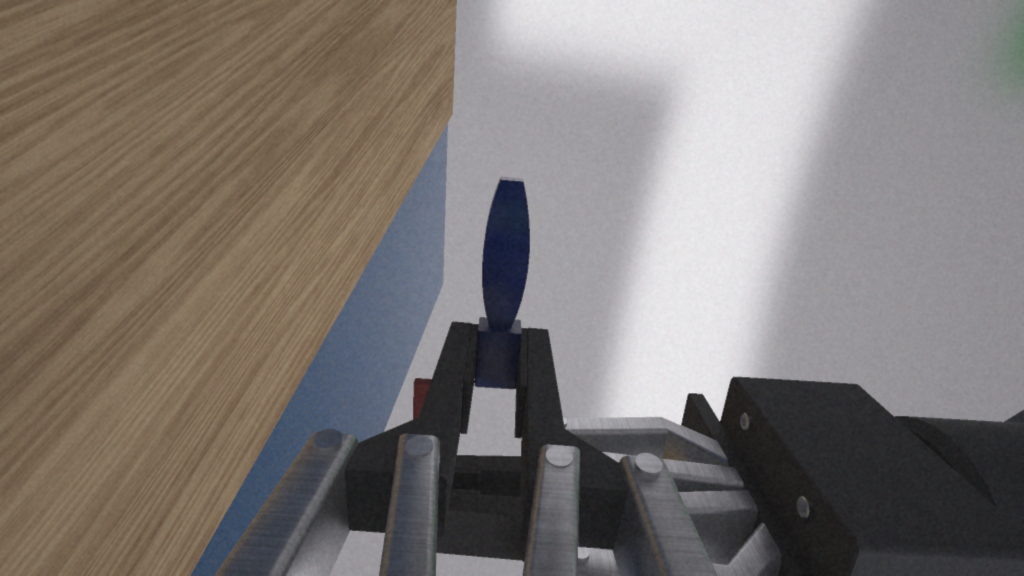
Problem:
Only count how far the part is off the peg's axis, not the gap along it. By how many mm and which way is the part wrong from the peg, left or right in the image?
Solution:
17.2 mm right

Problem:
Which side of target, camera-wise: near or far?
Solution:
Far.
